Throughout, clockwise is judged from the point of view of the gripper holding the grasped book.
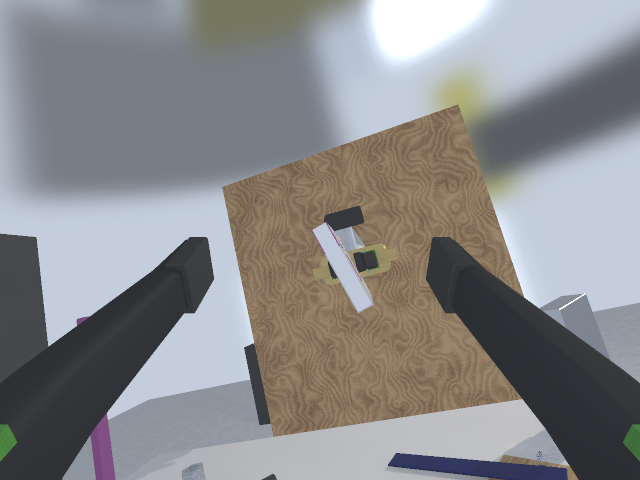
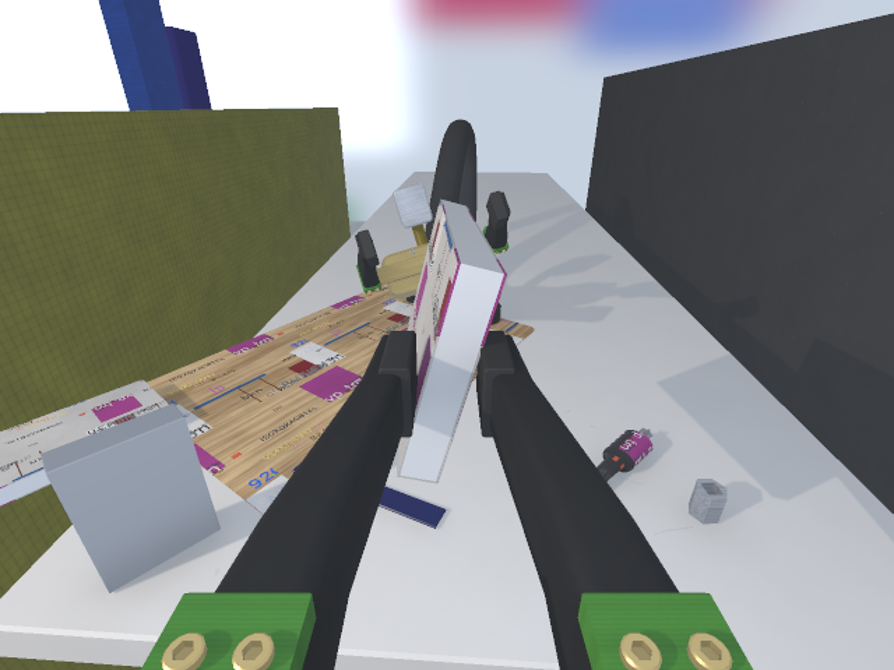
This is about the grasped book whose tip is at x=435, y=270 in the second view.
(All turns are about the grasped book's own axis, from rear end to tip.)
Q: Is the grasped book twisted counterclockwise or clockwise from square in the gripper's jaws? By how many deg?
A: Clockwise, 15°
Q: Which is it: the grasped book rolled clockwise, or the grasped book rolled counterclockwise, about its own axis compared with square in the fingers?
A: Clockwise
